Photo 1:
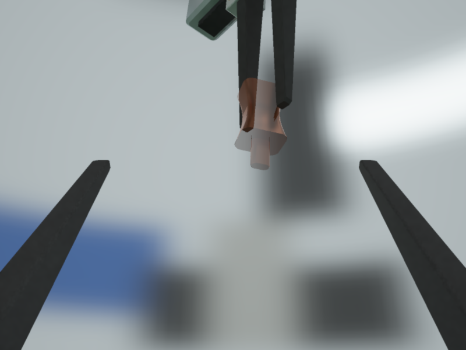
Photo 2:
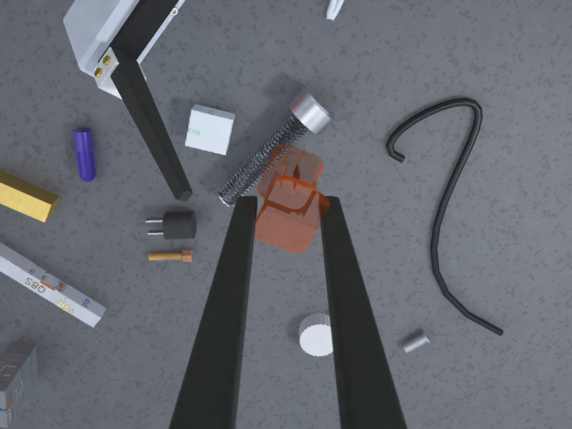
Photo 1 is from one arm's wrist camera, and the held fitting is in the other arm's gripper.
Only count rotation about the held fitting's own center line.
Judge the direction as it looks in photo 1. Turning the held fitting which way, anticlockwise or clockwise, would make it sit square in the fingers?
Clockwise
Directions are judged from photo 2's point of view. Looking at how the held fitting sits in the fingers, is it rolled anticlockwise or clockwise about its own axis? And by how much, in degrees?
24° clockwise
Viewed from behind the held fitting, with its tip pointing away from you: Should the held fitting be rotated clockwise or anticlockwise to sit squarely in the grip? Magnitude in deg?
24° anticlockwise
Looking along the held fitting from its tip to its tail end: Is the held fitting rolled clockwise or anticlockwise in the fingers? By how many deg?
24° anticlockwise
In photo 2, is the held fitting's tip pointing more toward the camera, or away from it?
Away
